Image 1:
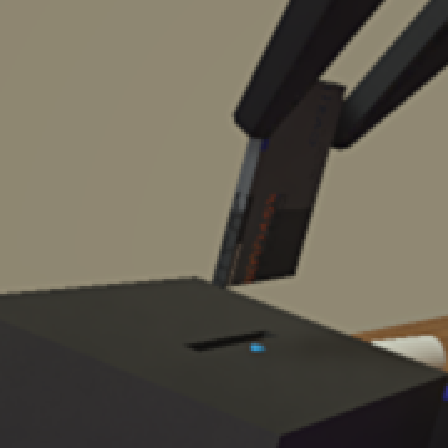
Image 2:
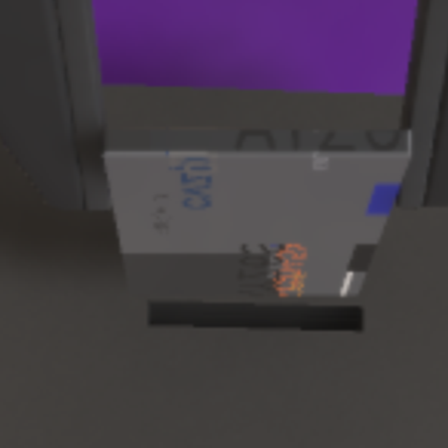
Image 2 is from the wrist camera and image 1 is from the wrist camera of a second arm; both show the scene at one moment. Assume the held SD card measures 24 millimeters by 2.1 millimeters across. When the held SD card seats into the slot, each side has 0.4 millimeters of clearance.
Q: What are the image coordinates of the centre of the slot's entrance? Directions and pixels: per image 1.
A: (234, 340)

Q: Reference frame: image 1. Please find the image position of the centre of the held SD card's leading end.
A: (255, 280)

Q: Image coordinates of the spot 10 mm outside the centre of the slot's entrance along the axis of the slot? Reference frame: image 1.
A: (251, 278)

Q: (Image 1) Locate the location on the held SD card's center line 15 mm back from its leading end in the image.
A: (280, 186)

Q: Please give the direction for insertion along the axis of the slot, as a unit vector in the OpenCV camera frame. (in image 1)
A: [-0.29, 0.94, 0.16]

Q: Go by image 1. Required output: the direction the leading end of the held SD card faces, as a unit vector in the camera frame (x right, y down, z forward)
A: [-0.29, 0.94, 0.17]

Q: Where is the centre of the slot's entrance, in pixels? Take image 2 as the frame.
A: (255, 316)

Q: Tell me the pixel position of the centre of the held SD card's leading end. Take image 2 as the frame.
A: (244, 285)

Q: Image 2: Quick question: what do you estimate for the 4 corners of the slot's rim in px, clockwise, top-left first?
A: (147, 300), (364, 306), (363, 331), (146, 325)

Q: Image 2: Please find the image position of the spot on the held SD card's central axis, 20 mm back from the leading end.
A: (251, 206)

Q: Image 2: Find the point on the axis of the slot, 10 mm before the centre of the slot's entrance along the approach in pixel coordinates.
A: (258, 285)

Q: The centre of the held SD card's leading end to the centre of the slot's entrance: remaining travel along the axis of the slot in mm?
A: 9.7 mm

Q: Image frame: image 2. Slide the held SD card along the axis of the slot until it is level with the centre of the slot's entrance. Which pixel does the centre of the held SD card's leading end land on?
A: (242, 315)

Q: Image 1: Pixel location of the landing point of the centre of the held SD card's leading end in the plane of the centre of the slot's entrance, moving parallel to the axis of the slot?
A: (238, 339)

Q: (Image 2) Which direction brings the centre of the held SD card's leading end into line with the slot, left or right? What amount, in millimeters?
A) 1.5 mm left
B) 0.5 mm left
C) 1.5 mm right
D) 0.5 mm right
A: C

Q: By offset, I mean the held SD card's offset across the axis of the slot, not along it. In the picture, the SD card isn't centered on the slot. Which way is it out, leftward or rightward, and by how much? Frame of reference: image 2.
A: Leftward, 1.5 mm

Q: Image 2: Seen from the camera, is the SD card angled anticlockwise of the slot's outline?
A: Yes

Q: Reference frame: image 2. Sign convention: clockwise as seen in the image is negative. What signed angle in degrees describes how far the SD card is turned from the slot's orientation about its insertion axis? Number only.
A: 2

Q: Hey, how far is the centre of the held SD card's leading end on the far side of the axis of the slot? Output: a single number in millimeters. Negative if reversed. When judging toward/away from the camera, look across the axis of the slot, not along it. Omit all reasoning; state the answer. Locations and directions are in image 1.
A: +1.3
